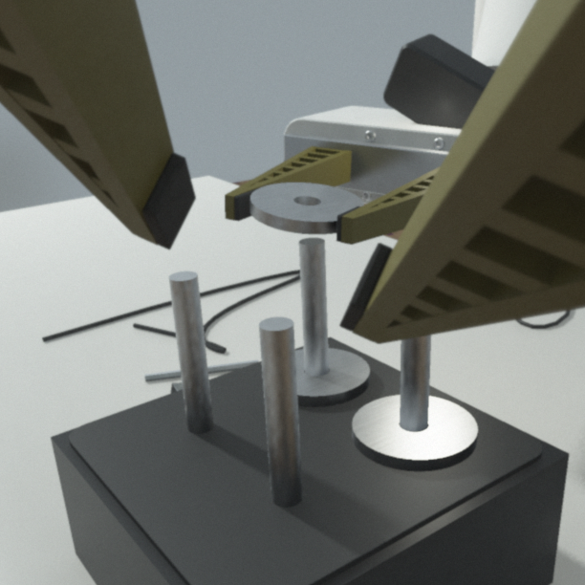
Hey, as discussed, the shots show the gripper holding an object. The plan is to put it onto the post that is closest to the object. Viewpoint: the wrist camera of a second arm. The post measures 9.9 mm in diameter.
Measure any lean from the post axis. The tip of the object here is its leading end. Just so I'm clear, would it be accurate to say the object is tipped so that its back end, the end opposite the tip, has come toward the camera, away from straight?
Yes

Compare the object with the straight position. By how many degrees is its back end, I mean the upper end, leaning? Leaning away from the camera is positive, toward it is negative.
-5°

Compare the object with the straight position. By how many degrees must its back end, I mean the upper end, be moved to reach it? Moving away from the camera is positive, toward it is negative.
+5°

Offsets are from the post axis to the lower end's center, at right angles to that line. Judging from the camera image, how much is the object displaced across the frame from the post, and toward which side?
1.7 mm toward the left

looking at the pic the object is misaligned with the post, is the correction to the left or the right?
to the right

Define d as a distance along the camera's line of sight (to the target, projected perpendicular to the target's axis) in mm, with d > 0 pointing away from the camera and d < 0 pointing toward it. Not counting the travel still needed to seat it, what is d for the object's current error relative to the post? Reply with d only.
4.9

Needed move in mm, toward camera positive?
4.9 mm

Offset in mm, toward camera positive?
-4.9 mm

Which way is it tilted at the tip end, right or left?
left

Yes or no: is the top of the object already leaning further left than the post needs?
no
